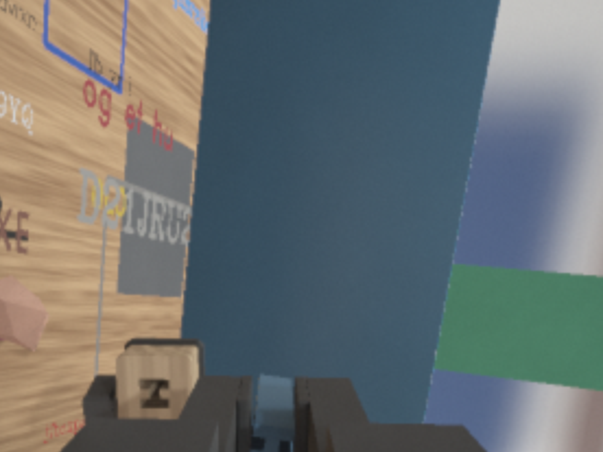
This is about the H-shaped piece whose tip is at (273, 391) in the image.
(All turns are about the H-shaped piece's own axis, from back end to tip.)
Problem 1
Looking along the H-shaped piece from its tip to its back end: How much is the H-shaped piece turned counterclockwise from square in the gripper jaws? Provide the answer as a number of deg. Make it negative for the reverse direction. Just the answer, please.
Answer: +8
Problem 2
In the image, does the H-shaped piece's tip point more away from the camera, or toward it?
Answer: Away
